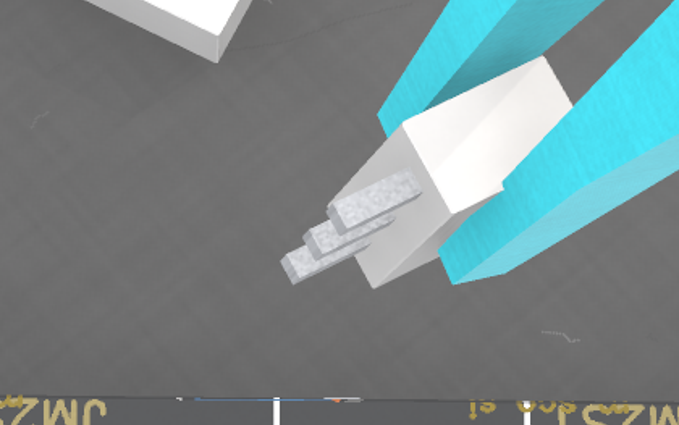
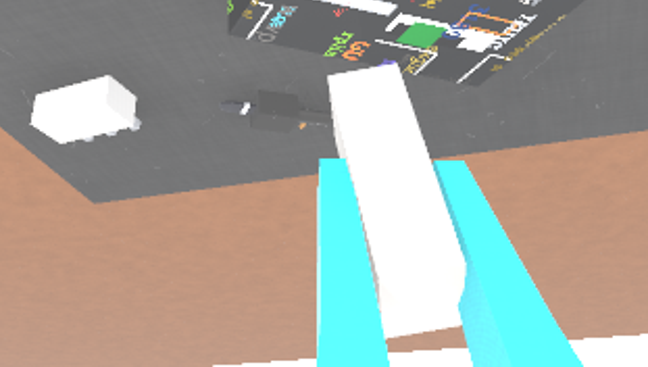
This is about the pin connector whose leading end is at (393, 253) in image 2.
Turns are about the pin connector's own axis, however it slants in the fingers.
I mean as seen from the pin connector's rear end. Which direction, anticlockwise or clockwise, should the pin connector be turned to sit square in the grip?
clockwise
